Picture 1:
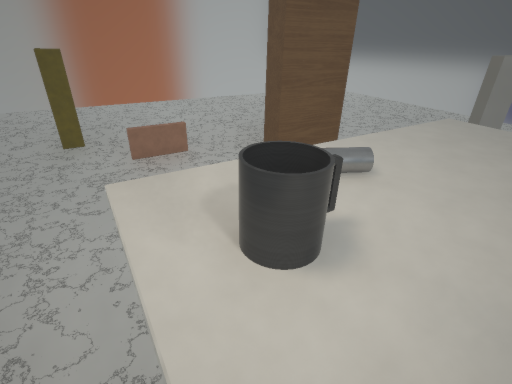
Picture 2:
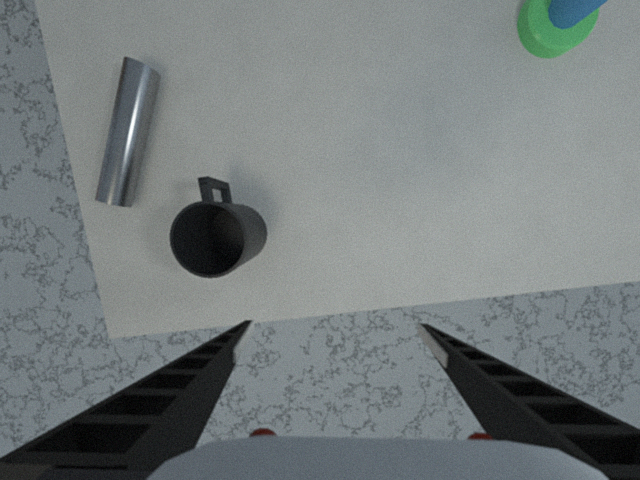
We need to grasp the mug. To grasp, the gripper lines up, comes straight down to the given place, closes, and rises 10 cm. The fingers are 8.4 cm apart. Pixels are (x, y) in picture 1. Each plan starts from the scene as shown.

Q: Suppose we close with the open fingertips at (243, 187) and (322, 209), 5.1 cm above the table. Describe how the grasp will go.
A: A finger hits the mug on the way in.

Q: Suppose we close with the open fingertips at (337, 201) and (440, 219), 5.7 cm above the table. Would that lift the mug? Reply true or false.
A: false

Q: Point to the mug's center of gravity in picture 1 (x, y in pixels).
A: (286, 206)

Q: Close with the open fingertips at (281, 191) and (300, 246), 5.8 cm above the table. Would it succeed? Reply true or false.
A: true

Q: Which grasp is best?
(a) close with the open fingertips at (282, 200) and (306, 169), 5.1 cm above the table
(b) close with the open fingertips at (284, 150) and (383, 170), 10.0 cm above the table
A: (a)

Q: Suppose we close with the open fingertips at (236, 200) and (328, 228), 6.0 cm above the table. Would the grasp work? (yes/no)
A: no
